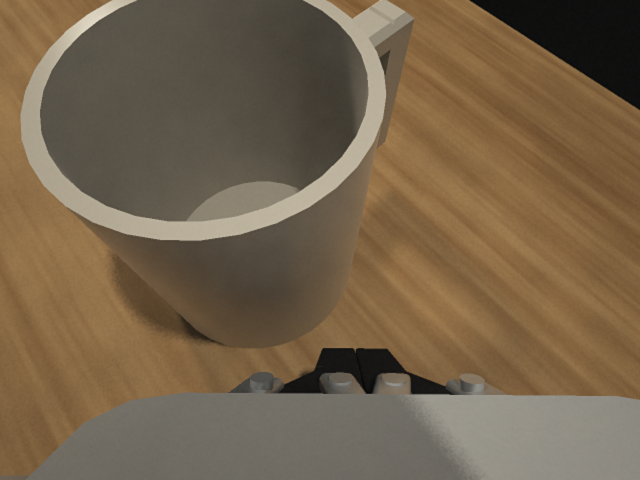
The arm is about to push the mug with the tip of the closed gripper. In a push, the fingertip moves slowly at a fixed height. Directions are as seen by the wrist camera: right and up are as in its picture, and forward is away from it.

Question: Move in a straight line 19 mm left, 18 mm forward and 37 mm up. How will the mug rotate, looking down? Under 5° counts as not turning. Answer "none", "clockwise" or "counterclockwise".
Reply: none
